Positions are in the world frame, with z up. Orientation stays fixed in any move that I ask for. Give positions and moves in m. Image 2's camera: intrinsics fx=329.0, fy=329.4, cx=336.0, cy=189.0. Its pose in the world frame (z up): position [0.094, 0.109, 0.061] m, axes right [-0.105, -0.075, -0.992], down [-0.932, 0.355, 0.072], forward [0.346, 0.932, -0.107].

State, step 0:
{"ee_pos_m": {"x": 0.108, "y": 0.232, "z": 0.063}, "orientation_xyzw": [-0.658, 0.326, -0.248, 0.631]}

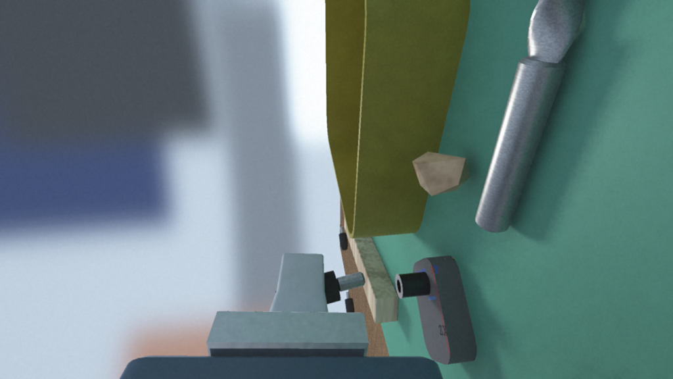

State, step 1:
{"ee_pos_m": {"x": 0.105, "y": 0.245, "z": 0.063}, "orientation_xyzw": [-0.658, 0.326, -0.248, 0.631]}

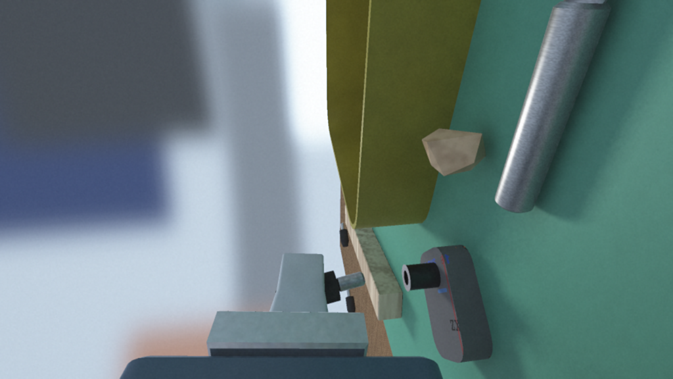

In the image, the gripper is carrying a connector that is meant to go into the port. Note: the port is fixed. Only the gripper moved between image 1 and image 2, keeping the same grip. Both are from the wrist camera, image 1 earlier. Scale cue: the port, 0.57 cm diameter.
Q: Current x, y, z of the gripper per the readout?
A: {"x": 0.105, "y": 0.245, "z": 0.063}
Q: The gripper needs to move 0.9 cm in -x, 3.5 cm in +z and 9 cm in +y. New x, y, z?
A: {"x": 0.096, "y": 0.335, "z": 0.098}
